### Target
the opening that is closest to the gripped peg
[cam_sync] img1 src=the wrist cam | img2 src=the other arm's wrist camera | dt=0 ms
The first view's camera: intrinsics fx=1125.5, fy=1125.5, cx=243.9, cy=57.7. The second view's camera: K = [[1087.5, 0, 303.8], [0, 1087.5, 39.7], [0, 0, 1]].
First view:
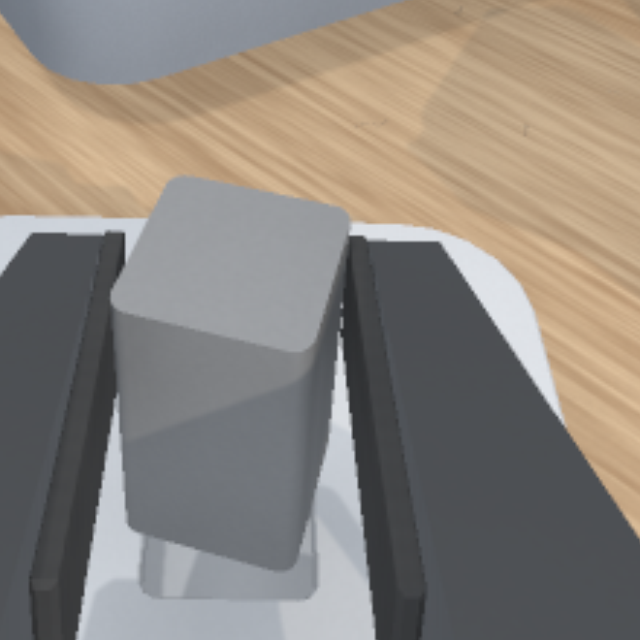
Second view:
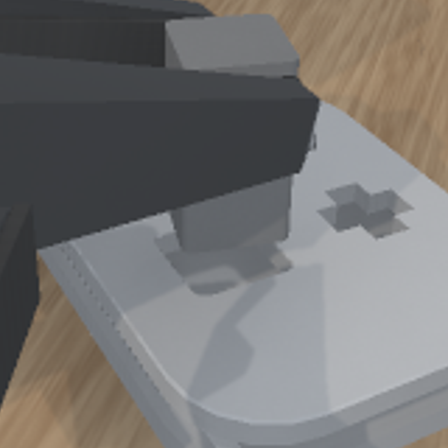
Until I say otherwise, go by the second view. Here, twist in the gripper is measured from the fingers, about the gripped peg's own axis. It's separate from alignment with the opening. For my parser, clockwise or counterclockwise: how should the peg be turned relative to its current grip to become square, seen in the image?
counterclockwise

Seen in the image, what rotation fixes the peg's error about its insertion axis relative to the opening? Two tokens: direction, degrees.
anticlockwise 15
